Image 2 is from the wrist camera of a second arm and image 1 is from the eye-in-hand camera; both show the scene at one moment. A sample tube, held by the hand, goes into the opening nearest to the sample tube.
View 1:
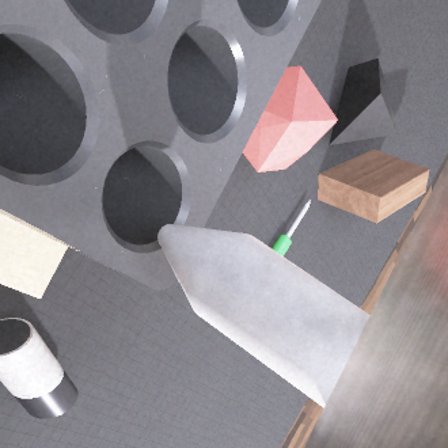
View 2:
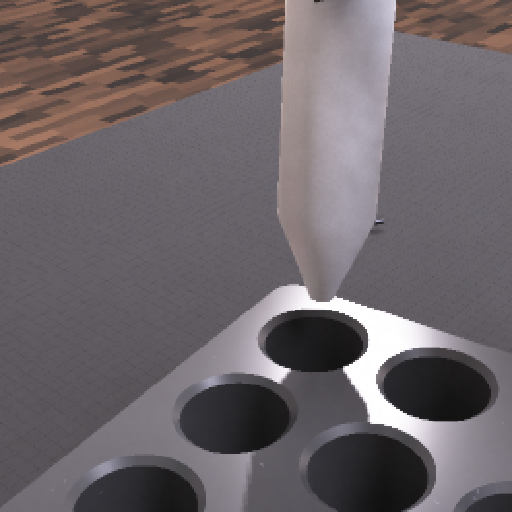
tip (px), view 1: (167, 234)
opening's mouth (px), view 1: (150, 199)
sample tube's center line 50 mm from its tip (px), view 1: (290, 321)
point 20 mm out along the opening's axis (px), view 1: (200, 221)
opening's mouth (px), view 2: (313, 338)
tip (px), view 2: (321, 297)
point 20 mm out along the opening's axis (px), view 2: (314, 280)
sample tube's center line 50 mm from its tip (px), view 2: (332, 128)
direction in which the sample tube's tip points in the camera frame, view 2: [-0.04, 0.90, 0.44]
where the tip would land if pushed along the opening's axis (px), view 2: (321, 325)
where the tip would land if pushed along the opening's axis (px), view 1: (142, 223)
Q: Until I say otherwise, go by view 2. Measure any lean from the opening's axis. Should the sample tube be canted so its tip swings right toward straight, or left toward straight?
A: Right
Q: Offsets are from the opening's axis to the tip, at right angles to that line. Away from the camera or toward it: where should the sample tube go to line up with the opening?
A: Toward it
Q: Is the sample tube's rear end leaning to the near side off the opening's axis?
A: no
